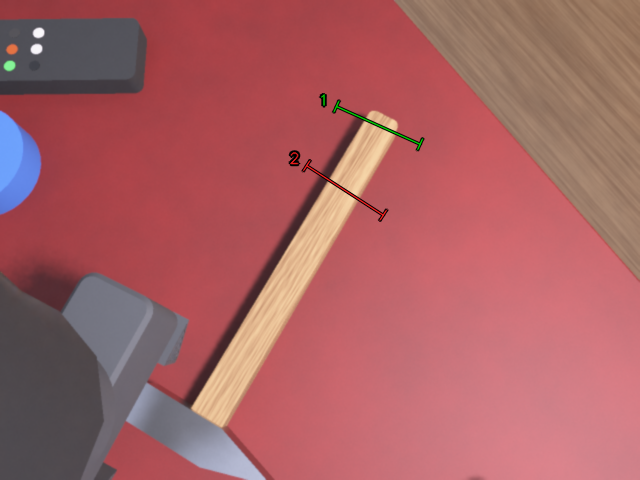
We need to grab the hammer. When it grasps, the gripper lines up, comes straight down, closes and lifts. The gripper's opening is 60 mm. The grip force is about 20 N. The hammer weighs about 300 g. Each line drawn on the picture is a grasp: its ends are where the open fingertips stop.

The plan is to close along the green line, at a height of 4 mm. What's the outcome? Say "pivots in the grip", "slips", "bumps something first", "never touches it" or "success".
pivots in the grip
